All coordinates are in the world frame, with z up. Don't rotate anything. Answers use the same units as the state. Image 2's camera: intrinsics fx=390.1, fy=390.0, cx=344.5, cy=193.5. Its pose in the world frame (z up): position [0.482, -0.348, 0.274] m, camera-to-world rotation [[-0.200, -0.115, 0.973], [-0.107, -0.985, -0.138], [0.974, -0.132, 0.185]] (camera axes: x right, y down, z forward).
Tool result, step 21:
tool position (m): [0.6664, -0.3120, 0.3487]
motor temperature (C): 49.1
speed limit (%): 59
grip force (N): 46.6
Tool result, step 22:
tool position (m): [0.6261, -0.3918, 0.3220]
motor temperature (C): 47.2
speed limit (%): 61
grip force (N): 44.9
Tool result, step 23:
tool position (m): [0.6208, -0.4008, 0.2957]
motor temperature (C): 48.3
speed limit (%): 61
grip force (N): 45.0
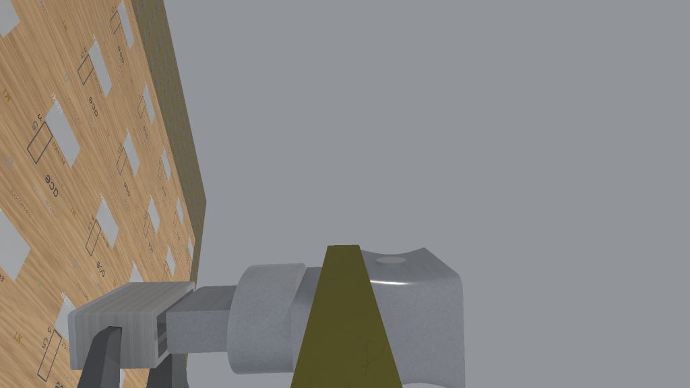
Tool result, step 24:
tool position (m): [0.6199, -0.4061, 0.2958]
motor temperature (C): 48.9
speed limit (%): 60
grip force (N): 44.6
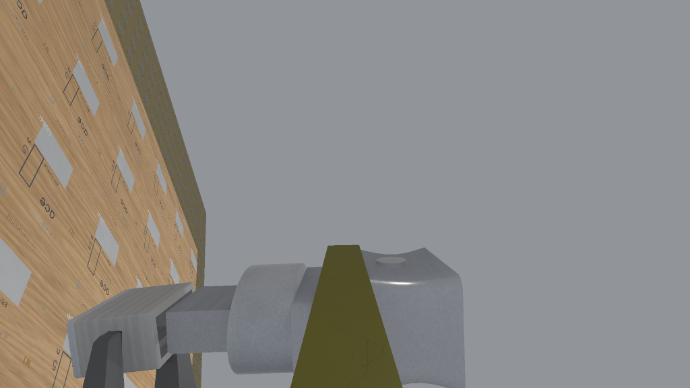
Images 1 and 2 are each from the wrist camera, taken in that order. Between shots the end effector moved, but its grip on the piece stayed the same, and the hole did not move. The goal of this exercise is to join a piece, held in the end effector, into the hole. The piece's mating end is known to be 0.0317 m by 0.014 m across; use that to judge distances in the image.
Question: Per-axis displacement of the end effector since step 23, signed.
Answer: [-0.0009, -0.0053, 0.0001]
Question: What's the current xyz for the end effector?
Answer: [0.6199, -0.4061, 0.2958]
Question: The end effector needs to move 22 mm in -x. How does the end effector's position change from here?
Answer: [-0.0220, 0.0000, 0.0000]
